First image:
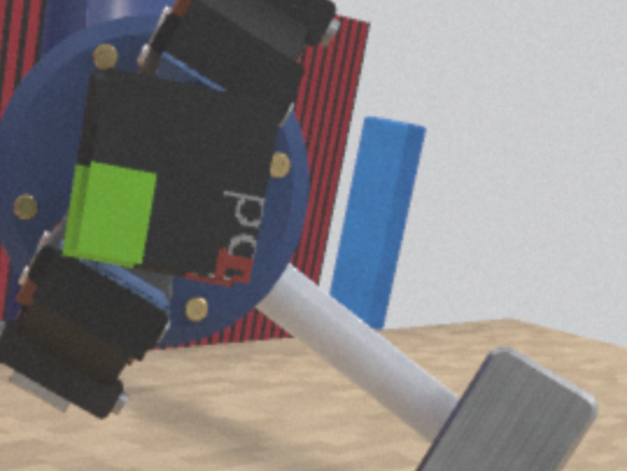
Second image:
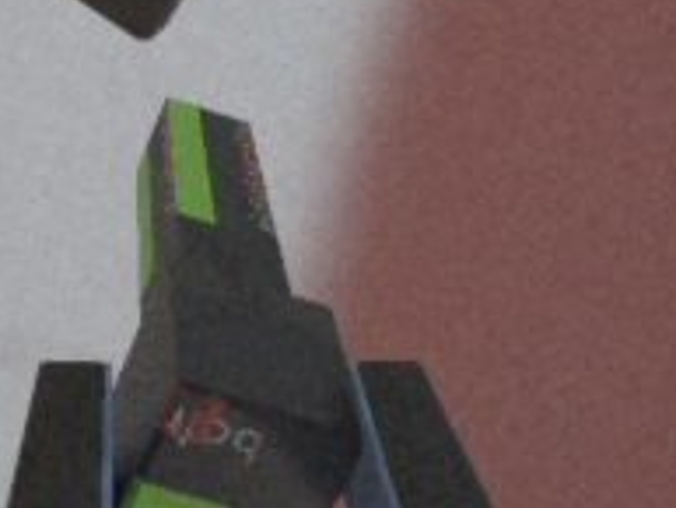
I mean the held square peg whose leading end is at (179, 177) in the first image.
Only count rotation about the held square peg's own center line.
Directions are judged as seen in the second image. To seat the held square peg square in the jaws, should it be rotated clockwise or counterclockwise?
counterclockwise
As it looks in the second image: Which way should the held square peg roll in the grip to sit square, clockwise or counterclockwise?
counterclockwise
